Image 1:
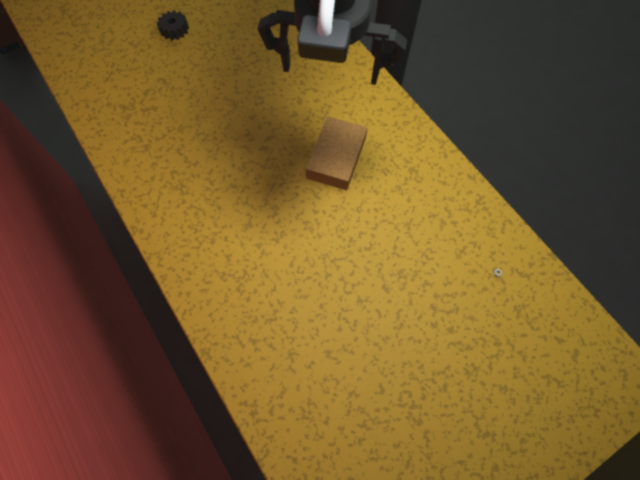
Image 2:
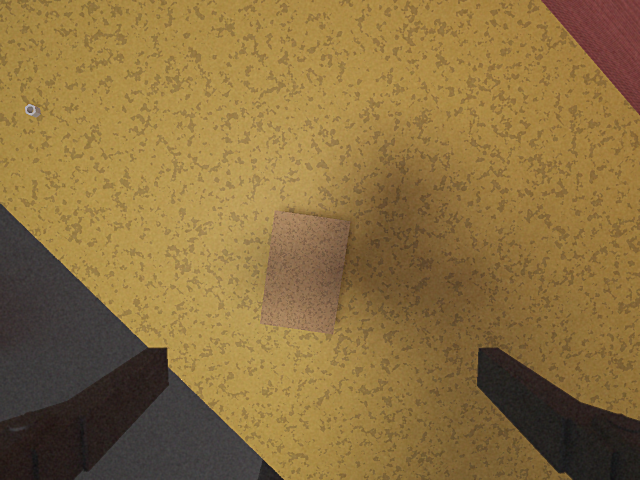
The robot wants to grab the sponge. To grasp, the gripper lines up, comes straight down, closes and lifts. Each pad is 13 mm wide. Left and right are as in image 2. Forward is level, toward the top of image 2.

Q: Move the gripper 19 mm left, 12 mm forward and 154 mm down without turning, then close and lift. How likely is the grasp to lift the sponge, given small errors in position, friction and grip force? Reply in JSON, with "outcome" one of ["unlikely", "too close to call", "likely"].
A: {"outcome": "too close to call"}

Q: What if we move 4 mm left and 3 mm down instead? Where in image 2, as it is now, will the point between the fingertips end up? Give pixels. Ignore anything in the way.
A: [310, 361]

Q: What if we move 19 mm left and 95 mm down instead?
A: [294, 292]

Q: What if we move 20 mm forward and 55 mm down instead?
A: [322, 275]

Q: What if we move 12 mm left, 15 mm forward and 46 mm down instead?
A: [297, 289]

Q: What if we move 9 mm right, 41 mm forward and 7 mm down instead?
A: [347, 244]

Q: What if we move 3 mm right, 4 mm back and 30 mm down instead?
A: [329, 340]
